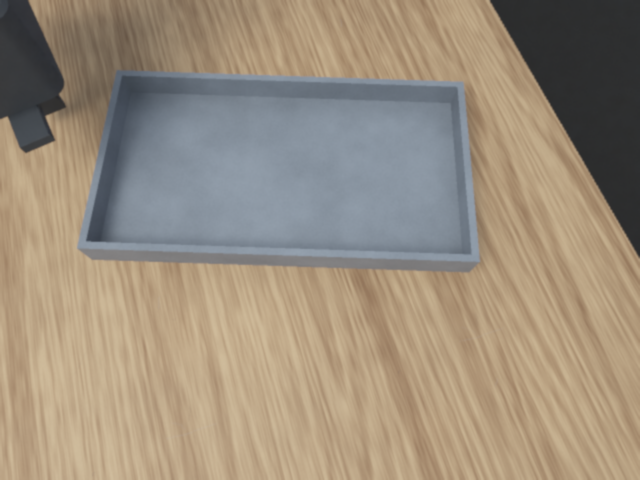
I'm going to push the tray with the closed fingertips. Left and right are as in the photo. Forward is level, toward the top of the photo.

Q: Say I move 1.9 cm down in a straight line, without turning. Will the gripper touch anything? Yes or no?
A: Yes
